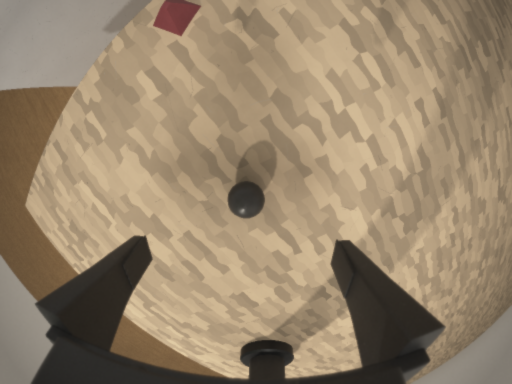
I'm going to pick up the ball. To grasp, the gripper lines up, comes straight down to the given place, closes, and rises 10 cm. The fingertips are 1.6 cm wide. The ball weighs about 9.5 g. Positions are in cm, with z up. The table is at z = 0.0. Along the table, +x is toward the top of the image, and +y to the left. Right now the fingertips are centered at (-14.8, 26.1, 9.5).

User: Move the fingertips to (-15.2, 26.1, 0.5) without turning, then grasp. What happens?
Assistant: It's held firmly, and lifts cleanly.

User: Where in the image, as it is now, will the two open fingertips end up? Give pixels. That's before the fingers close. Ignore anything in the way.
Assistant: (193, 191) and (301, 192)

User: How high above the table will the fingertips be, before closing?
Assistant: 0.5 cm

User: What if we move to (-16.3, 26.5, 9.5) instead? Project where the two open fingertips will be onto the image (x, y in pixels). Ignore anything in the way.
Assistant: (148, 267) and (319, 273)

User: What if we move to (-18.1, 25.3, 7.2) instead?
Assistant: (185, 266) and (325, 268)

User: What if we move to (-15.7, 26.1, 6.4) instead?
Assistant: (171, 231) and (317, 233)

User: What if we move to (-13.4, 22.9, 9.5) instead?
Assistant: (201, 226) and (391, 224)

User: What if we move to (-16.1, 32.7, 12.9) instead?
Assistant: (48, 282) and (190, 321)

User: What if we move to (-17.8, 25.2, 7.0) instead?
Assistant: (186, 261) and (326, 263)

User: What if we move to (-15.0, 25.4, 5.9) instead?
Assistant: (180, 219) and (325, 221)
